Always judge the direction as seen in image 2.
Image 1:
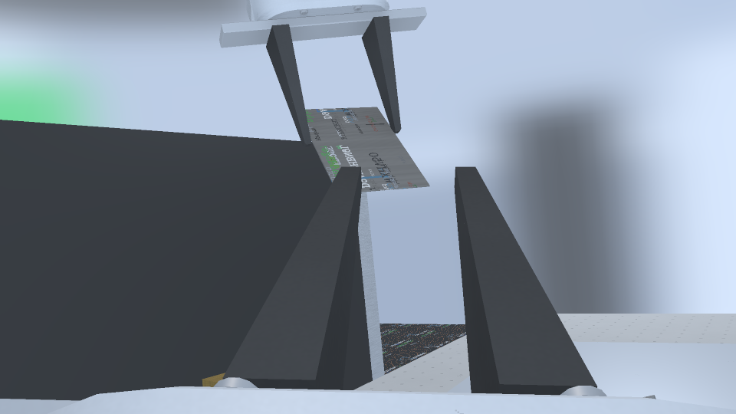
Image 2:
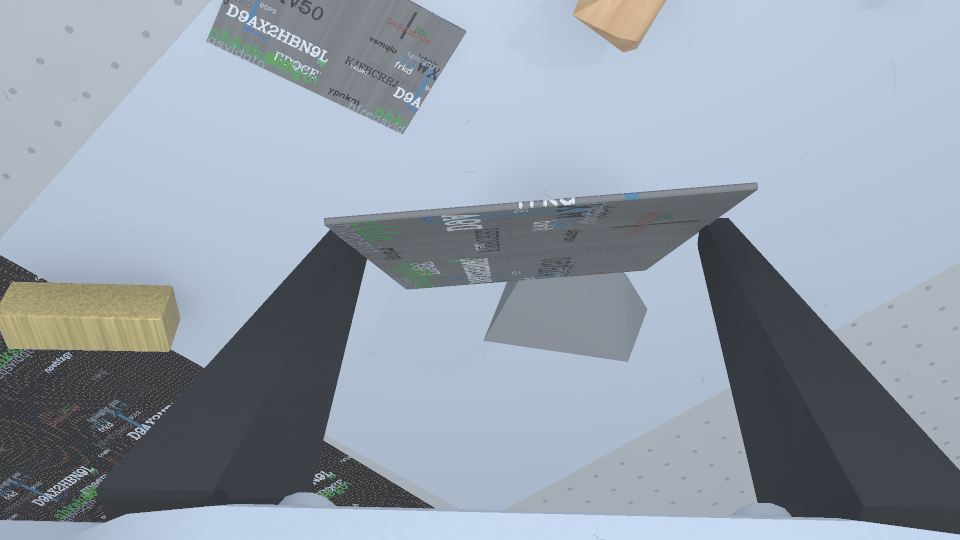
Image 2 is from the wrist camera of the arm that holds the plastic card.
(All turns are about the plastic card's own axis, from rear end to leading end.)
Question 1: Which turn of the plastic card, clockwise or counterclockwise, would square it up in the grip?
clockwise
